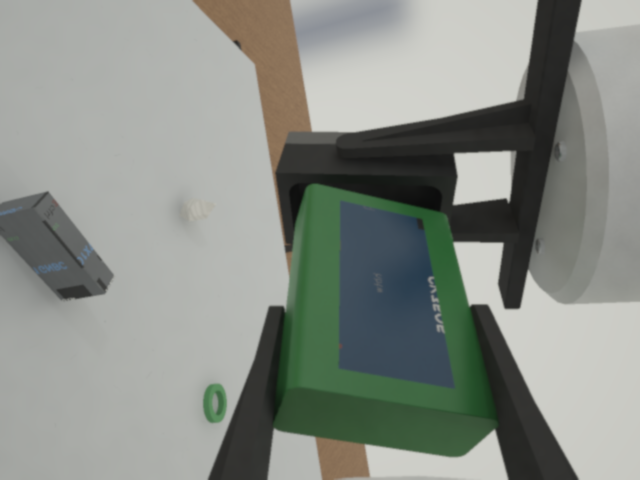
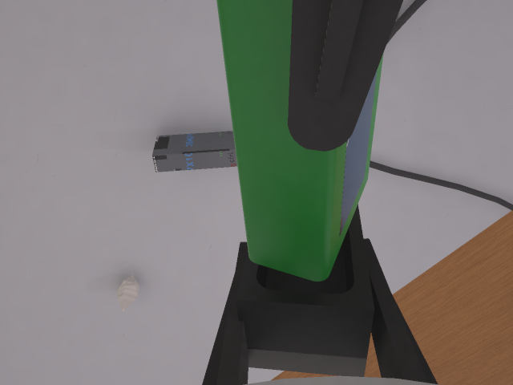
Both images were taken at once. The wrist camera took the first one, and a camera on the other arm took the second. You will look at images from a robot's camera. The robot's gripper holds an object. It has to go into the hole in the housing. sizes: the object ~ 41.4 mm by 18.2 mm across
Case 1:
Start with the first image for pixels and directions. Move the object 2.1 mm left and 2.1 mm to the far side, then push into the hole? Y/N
No. Swing the object's back end 5° left, pivoting on its leading end. Twist it 18° counterclockwise, as seen from its back end. Then make that move, and slide it straight in.
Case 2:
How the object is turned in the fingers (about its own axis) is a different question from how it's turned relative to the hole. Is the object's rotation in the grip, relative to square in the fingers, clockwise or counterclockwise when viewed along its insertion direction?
Clockwise
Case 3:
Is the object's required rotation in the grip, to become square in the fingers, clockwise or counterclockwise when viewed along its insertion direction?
Counterclockwise
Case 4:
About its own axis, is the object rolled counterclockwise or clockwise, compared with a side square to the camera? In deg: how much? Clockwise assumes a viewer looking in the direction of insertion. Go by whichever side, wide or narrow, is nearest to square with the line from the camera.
clockwise, 21°
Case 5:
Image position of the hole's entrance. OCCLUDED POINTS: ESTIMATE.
(363, 213)
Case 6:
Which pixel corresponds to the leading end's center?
(370, 222)
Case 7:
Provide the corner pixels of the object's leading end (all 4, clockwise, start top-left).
(307, 181), (450, 214), (424, 258), (293, 230)
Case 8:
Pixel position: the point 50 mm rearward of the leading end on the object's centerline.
(380, 376)
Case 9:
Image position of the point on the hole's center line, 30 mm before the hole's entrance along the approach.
(357, 287)
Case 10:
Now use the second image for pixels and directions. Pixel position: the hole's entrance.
(306, 227)
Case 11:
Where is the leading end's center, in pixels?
(314, 212)
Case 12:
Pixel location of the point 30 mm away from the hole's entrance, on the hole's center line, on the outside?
(307, 119)
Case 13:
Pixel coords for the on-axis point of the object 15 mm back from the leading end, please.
(315, 161)
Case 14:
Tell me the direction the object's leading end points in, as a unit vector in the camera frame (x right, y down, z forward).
[0.08, 0.80, 0.60]
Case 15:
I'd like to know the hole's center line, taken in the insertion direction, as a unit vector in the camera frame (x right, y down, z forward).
[0.06, 0.85, 0.53]
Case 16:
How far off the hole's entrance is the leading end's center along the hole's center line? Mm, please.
6.5 mm
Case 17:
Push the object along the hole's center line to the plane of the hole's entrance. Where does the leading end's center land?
(314, 233)
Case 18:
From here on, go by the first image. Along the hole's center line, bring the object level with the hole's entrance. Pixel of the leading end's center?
(371, 208)
